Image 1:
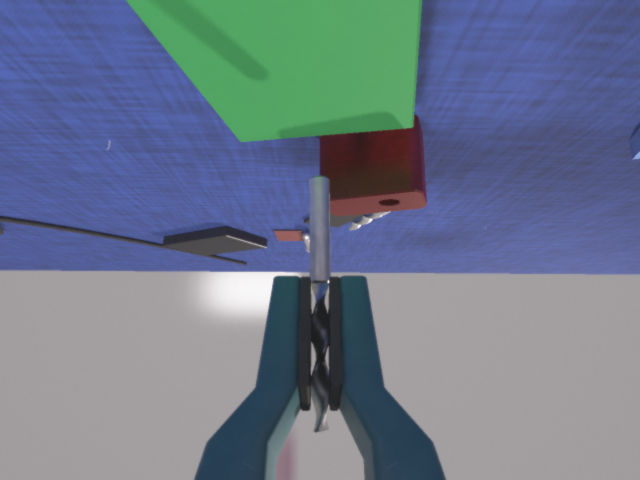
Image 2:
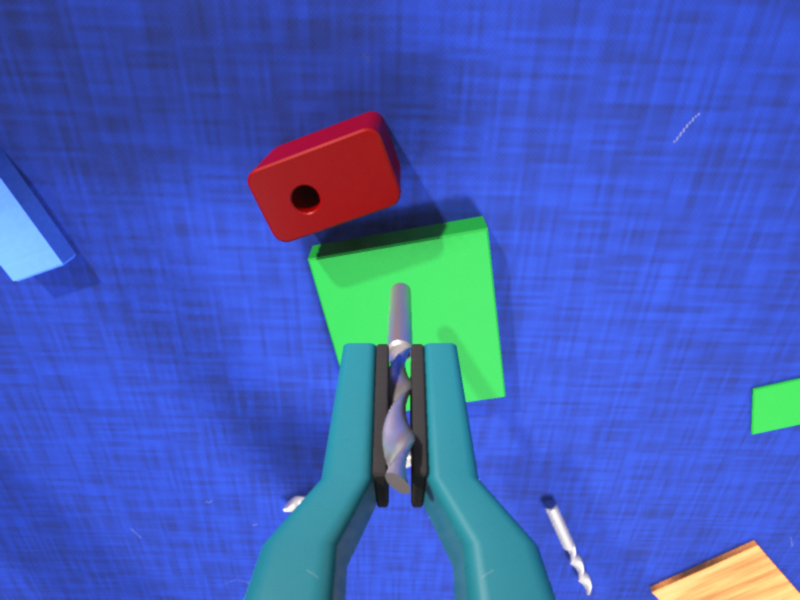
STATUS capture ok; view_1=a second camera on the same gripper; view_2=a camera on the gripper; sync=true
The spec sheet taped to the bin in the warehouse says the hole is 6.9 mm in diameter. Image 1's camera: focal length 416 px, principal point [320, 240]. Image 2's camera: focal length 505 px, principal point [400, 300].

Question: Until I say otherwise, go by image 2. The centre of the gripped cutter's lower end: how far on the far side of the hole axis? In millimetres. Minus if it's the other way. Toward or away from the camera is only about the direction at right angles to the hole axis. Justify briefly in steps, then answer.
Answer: Image 2: leading end at [400, 291], hole at [305, 199]
Image 1: leading end at [319, 178], hole at [389, 202]
Let g be the gap along the axis, d the offset away from image 2's camera, and s the offset to the right in image 2
s ≈ 28.0 mm
In image 2 it looks 8.9 mm out along the axis: 0.34 g + 0.89 d - 0.3 s = 8.9
In image 1 it looks -7.6 mm out along the axis: 0.95 g - 0.29 d - 0.12 s = -7.6
Solving: g = 1.3 mm, d = 18.9 mm
So: +18.9
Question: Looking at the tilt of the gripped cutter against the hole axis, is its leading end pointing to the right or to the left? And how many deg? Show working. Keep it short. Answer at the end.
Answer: Leading end at [400, 291]
50 mm back along its center line: [398, 418]
If it were straight, that would be at [401, 421]
The difference has a component of 3.4 px to the left
At about 5.55 px/mm, that's 3.4 / 5.55 = 0.6 mm
Its rear end leans asin(0.6 / 50) = 1° that way, so its leading end points to the right
So: 1° right
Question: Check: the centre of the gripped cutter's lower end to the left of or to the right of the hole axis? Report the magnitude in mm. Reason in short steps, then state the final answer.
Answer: Leading end at [400, 291], hole at [305, 199]
Gap along the axis ≈ 1.2 mm
Pushed straight in, it lands at [400, 289]
Its miss has a component of 110.2 px to the right
Scale that way ≈ 3.93 px/mm
Offset = 110.2 / 3.93 = 28.0 mm
So: 28.0 mm right
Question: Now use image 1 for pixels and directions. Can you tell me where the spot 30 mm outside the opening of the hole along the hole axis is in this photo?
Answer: [392, 292]
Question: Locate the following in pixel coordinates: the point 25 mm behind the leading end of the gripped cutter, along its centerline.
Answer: [320, 268]
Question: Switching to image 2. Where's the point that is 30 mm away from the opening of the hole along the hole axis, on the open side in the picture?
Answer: [280, 247]
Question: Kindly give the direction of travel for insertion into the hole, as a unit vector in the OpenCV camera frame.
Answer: [0.00, -0.48, 0.88]
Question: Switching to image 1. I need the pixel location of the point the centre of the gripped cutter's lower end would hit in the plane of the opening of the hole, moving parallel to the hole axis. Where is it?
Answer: [319, 174]
